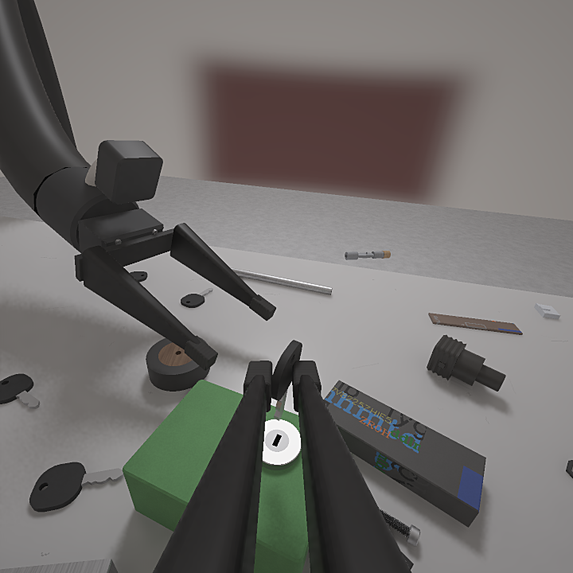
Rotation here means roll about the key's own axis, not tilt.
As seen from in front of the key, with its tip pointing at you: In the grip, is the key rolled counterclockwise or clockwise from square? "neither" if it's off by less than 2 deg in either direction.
Counterclockwise
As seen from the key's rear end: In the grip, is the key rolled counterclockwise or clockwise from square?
Clockwise
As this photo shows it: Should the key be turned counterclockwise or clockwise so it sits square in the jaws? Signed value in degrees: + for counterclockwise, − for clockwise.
26
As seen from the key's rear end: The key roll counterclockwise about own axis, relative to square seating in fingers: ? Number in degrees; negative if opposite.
-26
